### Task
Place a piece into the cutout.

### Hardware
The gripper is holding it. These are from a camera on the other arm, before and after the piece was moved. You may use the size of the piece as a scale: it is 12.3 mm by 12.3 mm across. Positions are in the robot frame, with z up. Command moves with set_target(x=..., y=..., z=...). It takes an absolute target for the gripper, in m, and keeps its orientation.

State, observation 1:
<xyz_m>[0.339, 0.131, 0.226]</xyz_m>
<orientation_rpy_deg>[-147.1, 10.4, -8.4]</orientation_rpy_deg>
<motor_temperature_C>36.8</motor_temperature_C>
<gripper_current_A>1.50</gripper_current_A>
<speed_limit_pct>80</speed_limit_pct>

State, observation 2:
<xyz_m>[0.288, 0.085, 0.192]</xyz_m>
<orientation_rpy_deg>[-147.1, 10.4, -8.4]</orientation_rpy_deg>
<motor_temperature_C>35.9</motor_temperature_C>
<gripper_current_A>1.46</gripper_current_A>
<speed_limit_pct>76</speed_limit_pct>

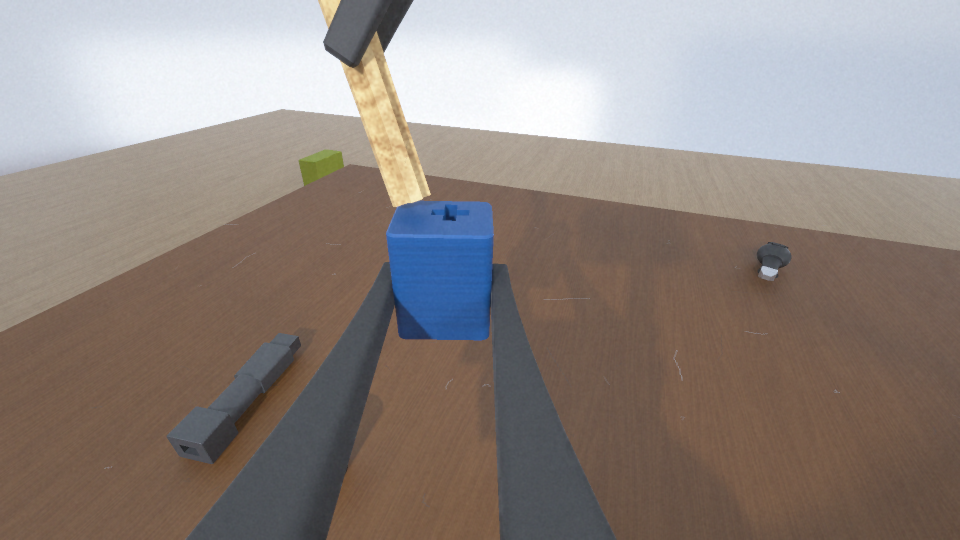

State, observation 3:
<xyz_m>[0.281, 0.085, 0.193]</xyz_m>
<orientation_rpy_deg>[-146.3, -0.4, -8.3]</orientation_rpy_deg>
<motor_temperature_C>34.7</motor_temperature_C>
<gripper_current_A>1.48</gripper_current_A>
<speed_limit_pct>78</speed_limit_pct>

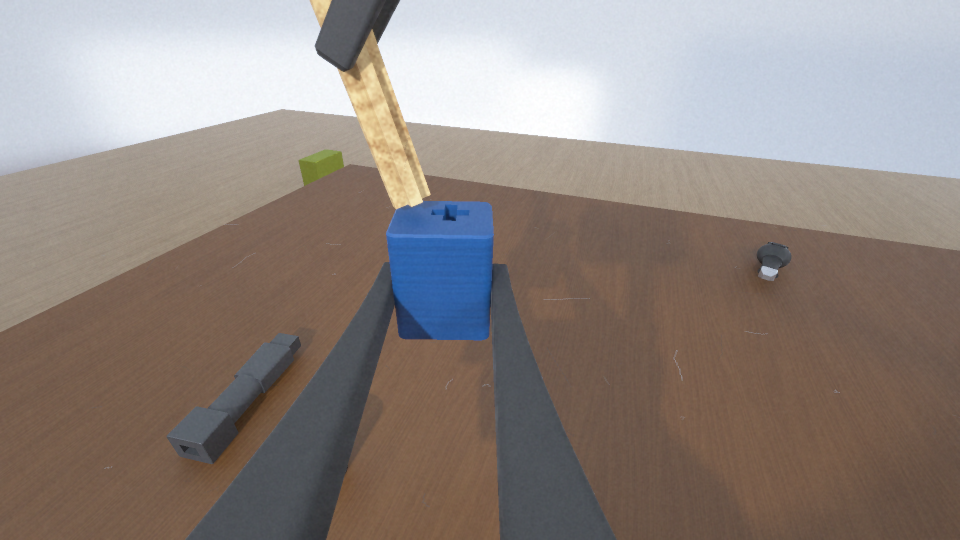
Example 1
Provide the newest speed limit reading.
78%
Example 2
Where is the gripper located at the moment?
[0.281, 0.085, 0.193]
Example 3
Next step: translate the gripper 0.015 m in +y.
set_target(x=0.281, y=0.100, z=0.193)
